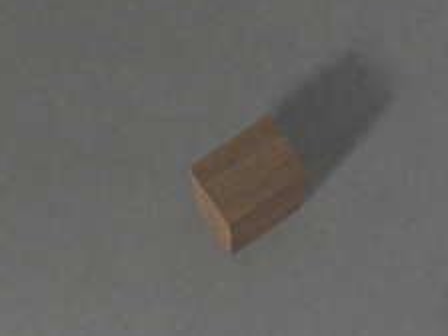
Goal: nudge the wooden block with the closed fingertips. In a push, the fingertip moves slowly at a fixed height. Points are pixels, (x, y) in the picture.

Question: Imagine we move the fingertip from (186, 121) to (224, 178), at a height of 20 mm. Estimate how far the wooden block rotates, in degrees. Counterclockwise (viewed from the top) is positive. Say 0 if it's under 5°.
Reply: 33
